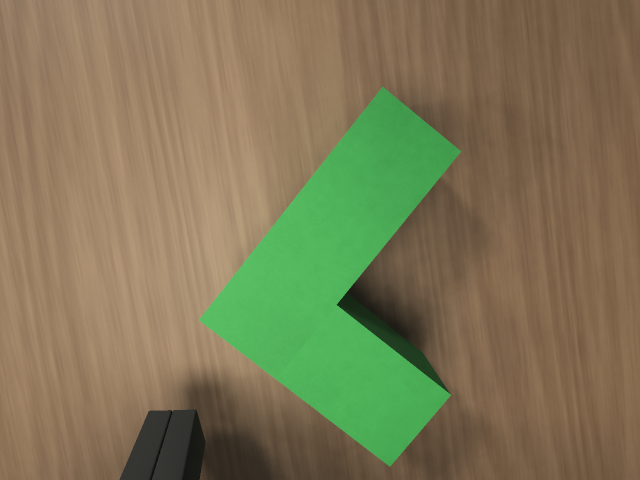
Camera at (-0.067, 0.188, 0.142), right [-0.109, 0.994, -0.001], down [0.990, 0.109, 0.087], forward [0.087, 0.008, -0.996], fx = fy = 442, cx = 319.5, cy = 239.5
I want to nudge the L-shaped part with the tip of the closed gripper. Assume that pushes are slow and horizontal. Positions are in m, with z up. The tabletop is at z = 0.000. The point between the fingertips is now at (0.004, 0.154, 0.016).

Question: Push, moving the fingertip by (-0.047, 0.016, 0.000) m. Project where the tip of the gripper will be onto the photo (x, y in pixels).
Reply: (246, 278)

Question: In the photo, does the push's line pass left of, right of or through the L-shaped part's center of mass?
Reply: Left of it

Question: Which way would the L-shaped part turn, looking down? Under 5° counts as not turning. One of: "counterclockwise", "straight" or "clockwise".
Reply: clockwise

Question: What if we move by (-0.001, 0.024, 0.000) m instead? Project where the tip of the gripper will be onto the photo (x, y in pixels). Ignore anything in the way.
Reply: (258, 432)
